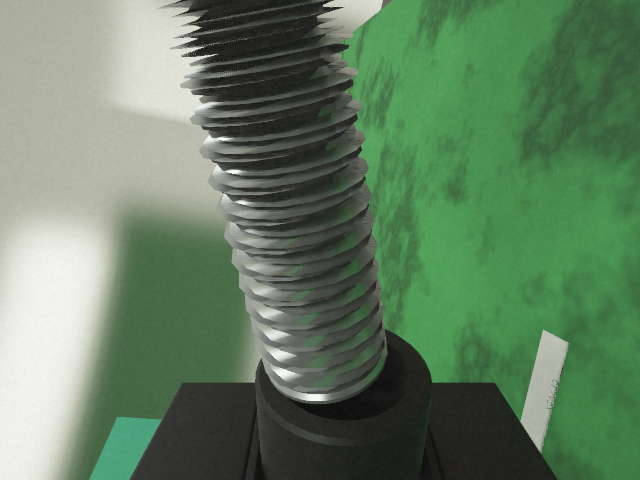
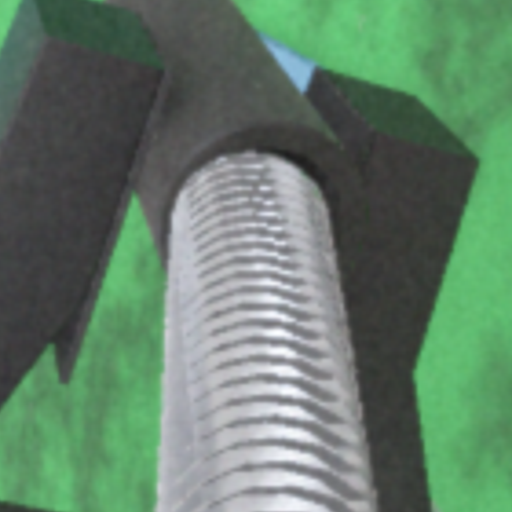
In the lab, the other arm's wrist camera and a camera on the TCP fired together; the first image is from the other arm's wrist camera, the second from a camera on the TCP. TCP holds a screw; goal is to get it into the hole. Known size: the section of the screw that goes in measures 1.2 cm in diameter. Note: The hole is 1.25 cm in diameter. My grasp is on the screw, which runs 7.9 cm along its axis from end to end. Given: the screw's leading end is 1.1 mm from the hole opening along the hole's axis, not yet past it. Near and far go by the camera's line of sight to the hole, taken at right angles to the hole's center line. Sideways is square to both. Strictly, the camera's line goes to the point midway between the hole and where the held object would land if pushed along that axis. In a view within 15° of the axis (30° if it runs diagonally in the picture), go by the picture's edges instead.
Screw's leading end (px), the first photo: x=326, y=357
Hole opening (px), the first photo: x=343, y=368
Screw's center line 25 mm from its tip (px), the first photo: x=272, y=90
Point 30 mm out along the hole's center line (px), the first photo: x=352, y=21
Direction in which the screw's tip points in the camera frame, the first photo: [0.16, 0.86, 0.48]
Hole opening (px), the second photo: x=263, y=225
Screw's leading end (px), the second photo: x=249, y=221
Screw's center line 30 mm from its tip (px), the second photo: x=261, y=421
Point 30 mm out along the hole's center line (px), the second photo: x=365, y=413
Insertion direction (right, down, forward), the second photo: [-0.18, -0.39, 0.90]
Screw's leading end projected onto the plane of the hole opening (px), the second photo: x=246, y=216
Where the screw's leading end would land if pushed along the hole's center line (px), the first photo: x=326, y=366
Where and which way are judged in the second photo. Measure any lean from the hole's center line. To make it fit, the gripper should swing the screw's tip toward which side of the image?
Left
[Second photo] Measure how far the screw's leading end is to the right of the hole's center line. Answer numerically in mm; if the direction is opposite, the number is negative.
-0.9
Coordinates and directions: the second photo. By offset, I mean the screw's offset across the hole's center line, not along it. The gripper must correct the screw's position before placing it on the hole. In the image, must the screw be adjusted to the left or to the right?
To the right
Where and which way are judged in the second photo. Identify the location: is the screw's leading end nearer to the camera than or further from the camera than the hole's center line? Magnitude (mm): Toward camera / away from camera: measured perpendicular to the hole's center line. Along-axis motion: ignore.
Nearer, 1.4 mm
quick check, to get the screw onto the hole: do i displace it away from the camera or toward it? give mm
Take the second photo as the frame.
away from the camera, 1.4 mm
